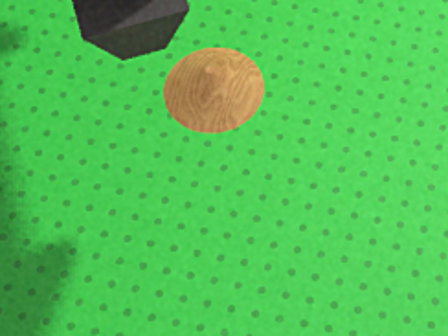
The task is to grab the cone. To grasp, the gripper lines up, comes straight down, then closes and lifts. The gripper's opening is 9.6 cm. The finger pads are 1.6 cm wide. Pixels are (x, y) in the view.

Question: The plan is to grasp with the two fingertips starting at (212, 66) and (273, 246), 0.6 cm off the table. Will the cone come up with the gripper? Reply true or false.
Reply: false
